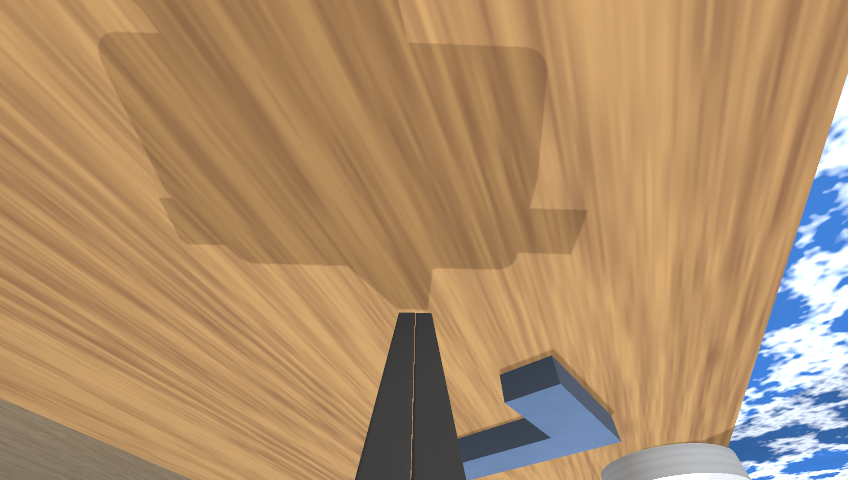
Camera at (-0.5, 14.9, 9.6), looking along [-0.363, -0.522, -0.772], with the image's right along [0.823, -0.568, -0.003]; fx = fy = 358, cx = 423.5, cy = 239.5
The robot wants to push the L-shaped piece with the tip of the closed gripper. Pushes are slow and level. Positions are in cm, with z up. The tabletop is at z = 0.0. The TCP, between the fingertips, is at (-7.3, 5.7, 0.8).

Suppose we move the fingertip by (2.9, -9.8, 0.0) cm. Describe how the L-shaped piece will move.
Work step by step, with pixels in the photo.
The push goes from (415, 321) to (574, 401).
In the photo, it goes mostly right.
The center of mass is at (524, 433).
The push's line passes above the center of mass.
Pushing right, above the center of mass, turns it clockwise.
Answer: It slides, and turns clockwise by about 20° (seen from above).

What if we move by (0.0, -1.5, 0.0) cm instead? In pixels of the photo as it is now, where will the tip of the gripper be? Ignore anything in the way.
(436, 340)

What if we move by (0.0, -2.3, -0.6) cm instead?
(445, 336)

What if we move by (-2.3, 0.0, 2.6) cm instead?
(360, 403)
